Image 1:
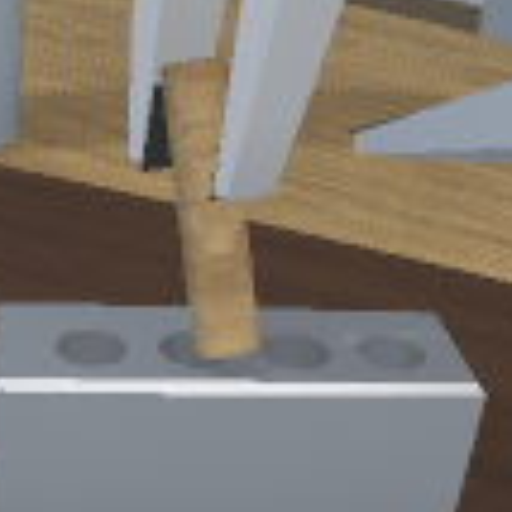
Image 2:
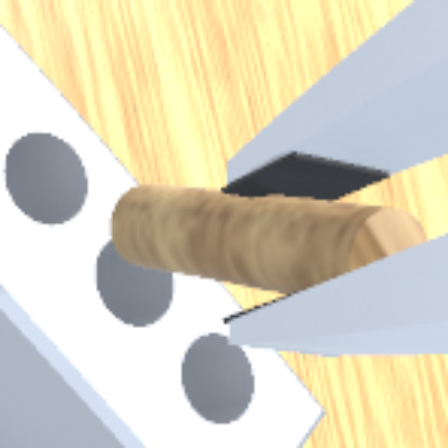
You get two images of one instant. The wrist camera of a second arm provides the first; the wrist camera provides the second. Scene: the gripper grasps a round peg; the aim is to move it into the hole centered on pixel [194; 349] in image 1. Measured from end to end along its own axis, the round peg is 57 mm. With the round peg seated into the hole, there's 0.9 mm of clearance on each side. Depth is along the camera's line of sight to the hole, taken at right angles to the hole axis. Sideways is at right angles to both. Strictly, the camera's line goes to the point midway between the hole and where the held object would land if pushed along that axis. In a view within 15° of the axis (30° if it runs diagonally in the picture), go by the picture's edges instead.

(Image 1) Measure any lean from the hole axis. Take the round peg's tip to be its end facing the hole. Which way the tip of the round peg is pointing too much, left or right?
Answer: It points too much to the right.
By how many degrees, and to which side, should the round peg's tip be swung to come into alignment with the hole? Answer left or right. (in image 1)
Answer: 13 degrees, left
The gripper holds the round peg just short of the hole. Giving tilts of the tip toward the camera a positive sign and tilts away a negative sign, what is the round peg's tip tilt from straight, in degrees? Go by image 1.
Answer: +12°
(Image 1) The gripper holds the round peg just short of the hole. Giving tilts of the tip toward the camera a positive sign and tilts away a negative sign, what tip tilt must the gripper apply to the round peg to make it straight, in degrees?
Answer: -12°
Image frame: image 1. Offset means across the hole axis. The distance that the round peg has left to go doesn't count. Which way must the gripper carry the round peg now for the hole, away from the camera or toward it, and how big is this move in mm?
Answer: Away from the camera, 4.5 mm.
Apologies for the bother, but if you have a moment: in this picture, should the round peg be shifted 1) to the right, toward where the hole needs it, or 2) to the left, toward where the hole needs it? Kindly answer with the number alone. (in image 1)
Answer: 2
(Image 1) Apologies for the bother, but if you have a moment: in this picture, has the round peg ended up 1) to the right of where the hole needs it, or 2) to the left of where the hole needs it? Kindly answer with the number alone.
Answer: 1
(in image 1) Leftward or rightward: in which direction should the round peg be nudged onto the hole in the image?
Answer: Leftward
